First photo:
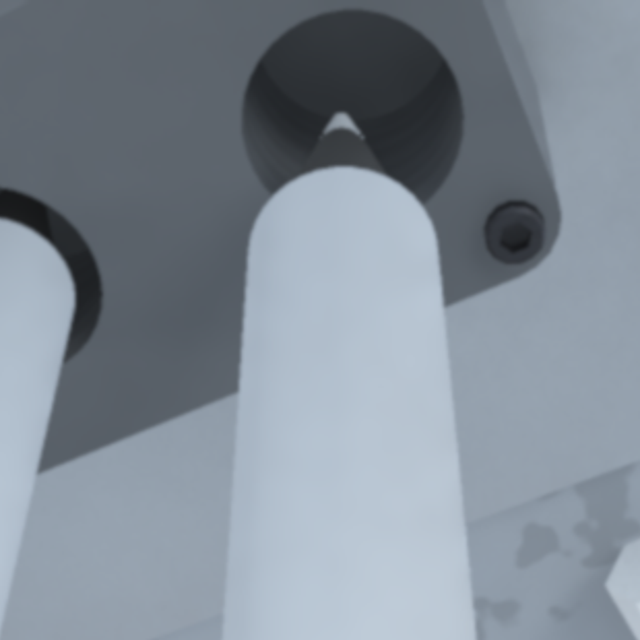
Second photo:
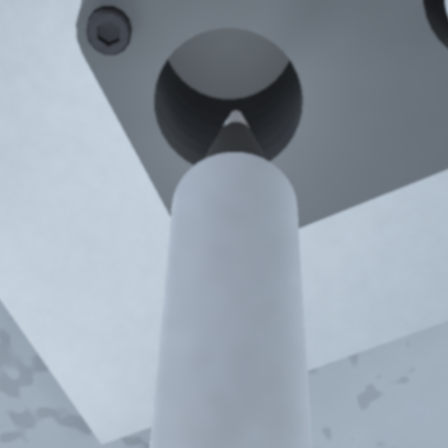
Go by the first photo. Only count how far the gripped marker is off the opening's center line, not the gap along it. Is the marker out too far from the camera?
No

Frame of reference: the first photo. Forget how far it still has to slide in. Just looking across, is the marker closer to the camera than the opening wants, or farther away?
closer

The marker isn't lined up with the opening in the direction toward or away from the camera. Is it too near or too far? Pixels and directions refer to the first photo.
Too near

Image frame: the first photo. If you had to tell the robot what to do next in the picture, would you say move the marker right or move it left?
I'd say move it right.
